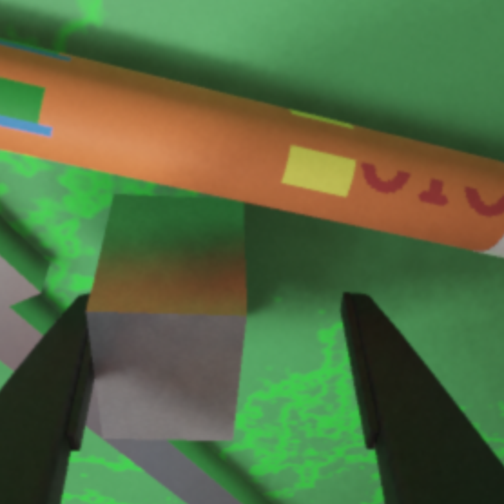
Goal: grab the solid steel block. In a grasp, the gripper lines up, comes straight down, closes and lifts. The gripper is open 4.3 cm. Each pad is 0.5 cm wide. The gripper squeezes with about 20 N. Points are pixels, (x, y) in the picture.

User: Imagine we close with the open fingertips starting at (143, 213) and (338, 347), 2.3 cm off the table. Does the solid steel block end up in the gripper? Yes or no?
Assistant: No
